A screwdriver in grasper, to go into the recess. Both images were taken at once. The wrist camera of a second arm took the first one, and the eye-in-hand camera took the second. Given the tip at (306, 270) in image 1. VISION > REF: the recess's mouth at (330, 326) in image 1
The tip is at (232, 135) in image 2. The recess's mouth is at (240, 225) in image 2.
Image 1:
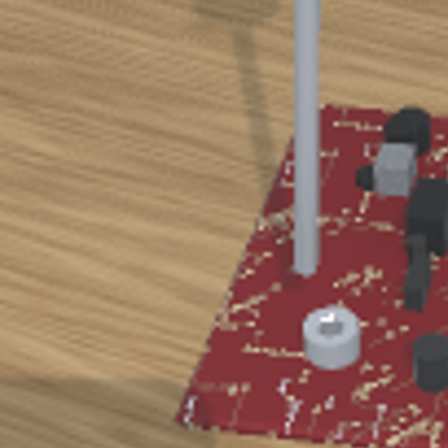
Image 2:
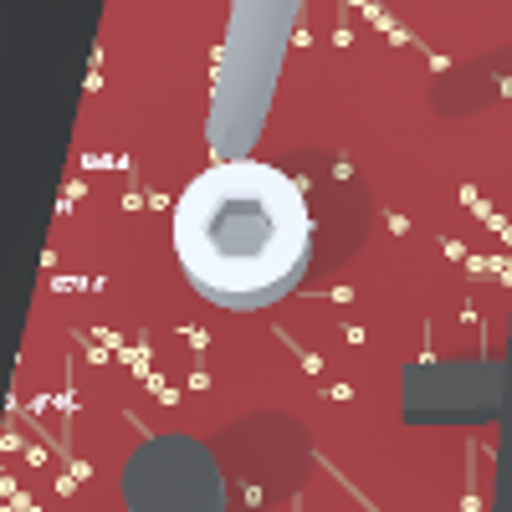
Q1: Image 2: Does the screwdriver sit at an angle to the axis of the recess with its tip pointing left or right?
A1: Left
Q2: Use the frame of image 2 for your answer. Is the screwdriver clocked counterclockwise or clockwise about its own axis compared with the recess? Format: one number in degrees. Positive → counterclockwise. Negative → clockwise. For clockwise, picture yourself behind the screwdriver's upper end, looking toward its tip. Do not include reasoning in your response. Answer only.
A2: 0
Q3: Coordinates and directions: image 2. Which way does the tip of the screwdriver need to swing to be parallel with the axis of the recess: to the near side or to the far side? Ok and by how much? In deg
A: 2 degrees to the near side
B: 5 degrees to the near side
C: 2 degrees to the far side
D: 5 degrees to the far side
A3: B
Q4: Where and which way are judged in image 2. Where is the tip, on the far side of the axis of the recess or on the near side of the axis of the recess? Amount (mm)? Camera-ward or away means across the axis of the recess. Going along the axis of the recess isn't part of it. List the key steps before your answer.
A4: Image 2: tip at (232, 135), recess at (240, 225)
Image 1: tip at (306, 270), recess at (330, 326)
Let g be the gap along the axis, d the offset away from image 2's camera, and s the offset to the right in image 2
s ≈ 0.9 mm
In image 2 it looks 5.6 mm out along the axis: 0.26 g + 0.97 d - 0.01 s = 5.6
In image 1 it looks 8.8 mm out along the axis: 0.72 g + 0.04 d + 0.69 s = 8.8
Solving: g = 11.2 mm, d = 2.8 mm
=> 2.8 mm to the far side
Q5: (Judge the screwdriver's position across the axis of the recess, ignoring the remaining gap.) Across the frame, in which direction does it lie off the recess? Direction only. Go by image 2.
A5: right
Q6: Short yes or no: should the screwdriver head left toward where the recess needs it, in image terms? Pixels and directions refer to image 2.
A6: Yes
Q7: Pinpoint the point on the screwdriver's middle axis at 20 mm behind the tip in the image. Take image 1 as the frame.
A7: (306, 158)
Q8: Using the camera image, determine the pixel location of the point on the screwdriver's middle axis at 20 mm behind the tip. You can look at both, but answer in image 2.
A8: (251, 60)
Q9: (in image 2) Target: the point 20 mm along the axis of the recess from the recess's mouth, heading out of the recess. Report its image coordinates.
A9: (219, 141)
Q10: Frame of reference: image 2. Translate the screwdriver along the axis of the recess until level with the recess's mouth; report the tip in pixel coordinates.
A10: (244, 182)
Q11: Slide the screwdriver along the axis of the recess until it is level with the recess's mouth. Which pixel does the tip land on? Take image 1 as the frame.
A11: (312, 323)
